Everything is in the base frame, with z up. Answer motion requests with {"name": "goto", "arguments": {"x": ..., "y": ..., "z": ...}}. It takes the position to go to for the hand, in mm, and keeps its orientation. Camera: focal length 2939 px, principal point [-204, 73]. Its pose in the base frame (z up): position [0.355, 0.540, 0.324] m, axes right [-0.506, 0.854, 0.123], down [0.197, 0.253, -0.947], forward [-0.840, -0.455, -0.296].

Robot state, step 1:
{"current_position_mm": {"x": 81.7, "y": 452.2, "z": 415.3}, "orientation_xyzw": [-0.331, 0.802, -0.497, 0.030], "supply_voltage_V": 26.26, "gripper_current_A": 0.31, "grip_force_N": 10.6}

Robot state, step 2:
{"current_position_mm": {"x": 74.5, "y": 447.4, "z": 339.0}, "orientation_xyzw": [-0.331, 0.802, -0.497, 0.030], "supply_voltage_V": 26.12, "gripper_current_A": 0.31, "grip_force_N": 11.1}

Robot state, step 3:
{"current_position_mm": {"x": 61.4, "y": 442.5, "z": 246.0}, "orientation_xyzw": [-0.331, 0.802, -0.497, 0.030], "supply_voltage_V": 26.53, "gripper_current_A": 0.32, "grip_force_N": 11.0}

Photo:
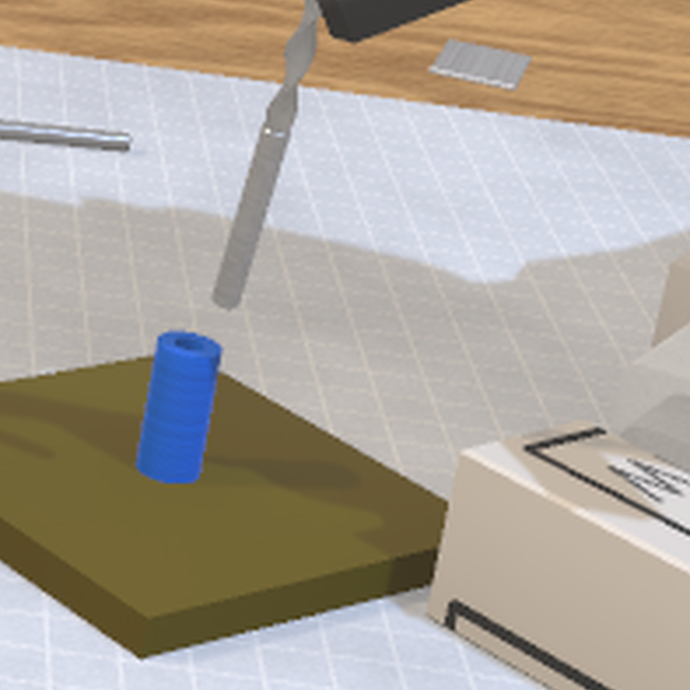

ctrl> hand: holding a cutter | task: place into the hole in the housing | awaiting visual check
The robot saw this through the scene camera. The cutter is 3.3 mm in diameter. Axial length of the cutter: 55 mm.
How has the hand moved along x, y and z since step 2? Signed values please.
{"x": -13.1, "y": -4.9, "z": -93.0}

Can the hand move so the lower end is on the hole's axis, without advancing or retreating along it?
{"name": "goto", "arguments": {"x": 46.5, "y": 433.9, "z": 246.0}}
